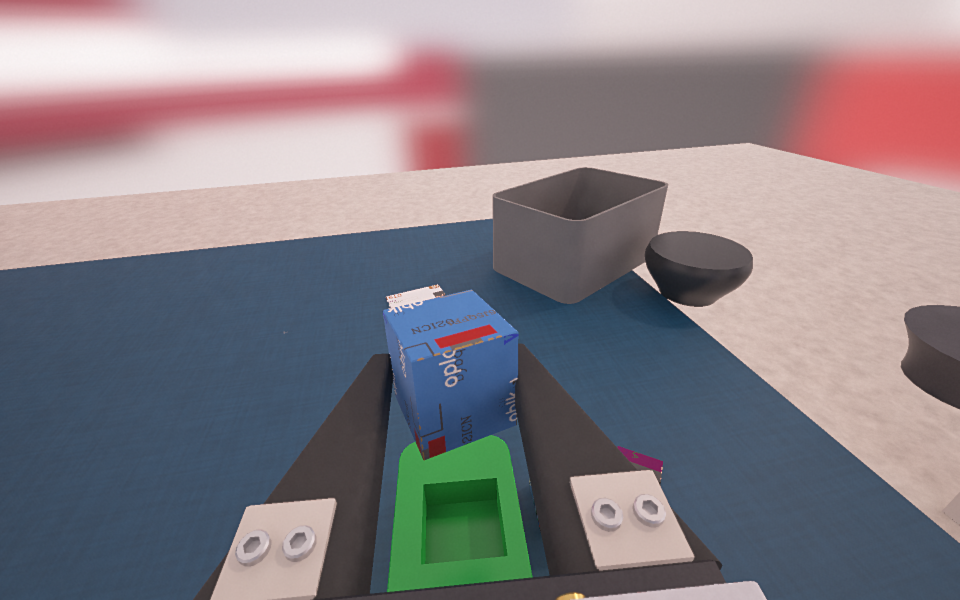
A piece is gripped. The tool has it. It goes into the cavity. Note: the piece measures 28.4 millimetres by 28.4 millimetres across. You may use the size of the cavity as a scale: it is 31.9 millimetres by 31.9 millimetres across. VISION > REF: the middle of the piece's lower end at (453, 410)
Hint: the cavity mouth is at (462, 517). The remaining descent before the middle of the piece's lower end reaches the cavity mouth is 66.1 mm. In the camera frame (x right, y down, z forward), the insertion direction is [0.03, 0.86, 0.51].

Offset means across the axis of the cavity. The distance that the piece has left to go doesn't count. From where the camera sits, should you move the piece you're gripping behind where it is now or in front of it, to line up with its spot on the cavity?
Behind
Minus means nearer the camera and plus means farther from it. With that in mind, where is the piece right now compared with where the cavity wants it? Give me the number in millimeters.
-5.9 mm
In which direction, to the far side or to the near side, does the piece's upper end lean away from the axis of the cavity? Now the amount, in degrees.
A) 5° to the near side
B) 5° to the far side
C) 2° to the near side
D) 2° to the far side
B
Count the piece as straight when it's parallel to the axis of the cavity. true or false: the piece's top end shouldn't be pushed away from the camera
true
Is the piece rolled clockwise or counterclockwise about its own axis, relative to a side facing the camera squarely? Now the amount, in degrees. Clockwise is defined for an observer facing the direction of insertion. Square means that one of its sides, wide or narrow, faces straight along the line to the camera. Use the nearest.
19° counterclockwise
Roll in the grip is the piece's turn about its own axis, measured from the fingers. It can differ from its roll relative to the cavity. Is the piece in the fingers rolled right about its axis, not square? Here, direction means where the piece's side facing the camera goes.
yes
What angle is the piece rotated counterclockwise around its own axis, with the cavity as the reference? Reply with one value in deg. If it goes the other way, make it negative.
20
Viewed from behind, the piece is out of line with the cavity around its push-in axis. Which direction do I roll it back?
Clockwise
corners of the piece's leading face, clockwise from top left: (395, 397), (475, 372), (517, 425), (423, 461)
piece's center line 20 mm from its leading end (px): (449, 356)
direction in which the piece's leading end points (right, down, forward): [0.04, 0.90, 0.43]
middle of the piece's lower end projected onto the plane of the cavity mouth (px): (462, 532)
